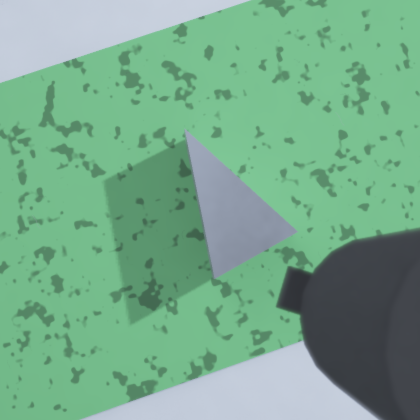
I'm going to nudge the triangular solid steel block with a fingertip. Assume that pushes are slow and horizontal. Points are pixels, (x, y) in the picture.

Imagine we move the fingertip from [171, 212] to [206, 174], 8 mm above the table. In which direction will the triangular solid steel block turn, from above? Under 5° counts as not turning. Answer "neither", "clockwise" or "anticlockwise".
clockwise
